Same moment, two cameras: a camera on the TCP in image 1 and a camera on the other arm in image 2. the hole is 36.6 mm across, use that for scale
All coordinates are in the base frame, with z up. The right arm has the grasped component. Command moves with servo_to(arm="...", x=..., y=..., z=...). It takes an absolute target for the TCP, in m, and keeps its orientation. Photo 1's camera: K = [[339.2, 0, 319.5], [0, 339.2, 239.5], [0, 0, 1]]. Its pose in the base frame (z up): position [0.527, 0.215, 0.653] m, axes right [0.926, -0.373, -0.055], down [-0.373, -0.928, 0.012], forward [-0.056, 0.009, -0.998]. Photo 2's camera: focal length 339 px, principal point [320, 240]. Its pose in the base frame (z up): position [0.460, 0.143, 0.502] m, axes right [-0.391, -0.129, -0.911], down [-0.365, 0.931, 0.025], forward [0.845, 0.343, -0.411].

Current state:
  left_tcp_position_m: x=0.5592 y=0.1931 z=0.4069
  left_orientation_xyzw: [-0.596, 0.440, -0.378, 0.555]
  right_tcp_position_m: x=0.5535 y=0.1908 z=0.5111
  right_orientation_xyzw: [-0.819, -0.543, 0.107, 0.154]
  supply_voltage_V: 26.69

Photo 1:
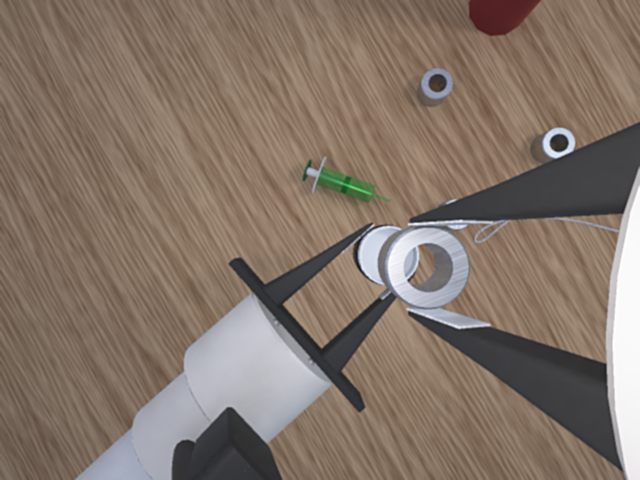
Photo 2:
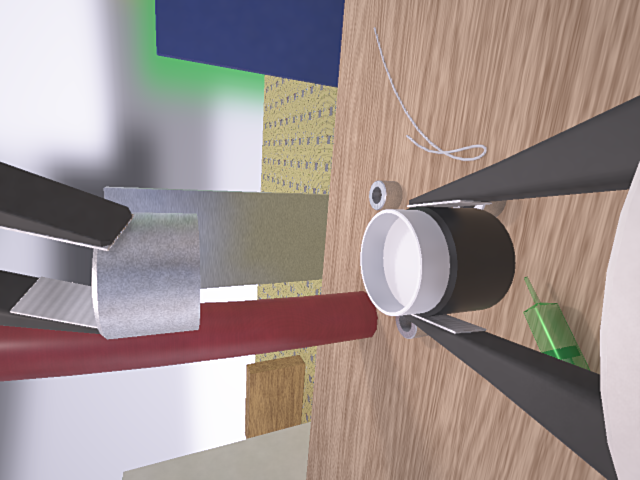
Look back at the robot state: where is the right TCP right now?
x=0.5535 y=0.1908 z=0.5111
